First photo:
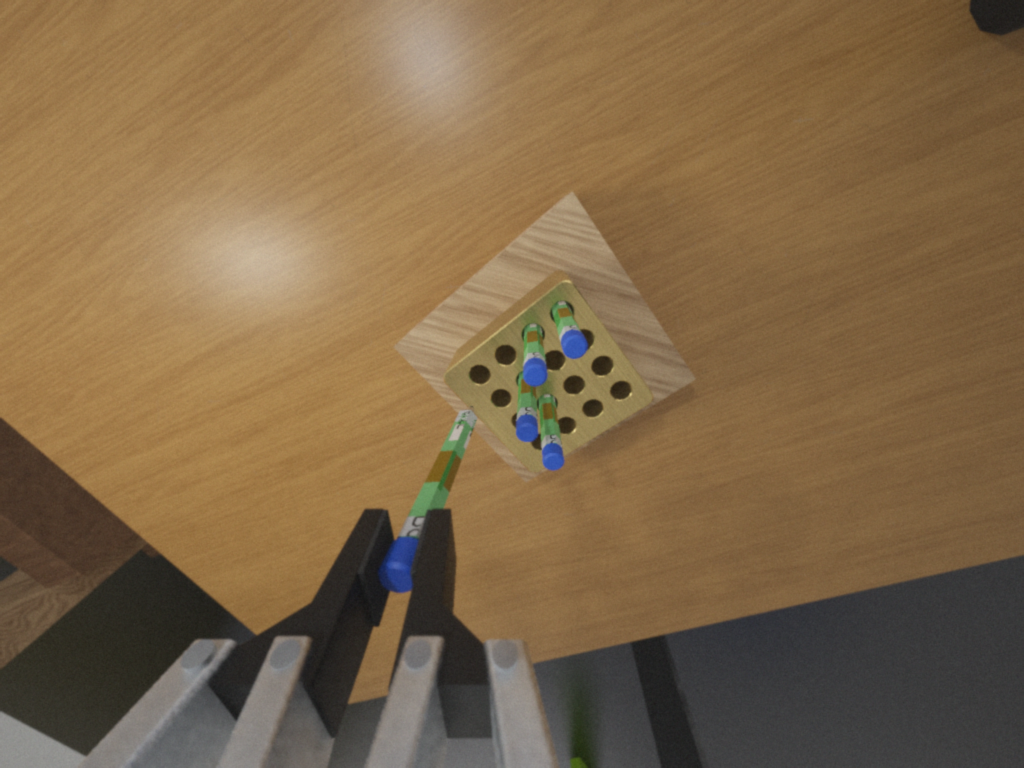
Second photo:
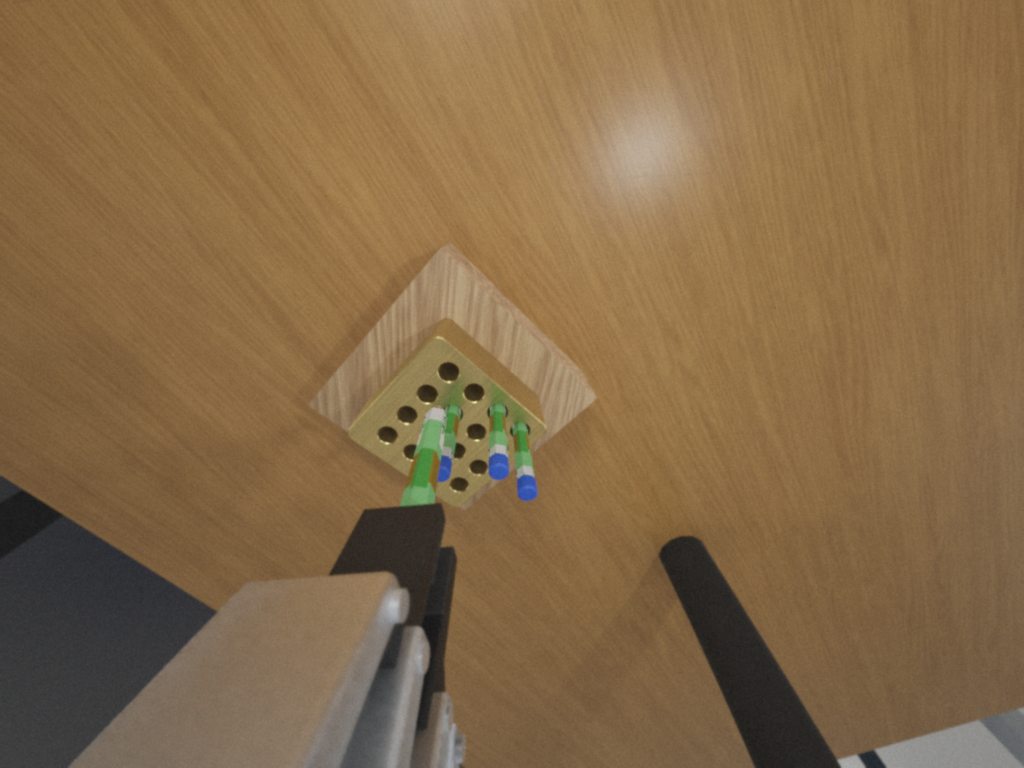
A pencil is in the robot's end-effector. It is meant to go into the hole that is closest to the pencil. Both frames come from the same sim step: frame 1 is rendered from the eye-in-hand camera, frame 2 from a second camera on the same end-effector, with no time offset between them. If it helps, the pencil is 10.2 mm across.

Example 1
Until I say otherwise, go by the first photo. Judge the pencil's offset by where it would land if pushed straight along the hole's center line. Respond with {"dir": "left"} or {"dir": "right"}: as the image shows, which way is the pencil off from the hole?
{"dir": "right"}

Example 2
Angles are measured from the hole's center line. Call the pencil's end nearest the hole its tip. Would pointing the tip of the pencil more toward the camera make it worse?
No

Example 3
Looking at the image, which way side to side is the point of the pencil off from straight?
Right

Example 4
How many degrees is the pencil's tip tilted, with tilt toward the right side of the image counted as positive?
3.4°

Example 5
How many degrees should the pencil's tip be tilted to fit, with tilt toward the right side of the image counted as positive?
-3.4°
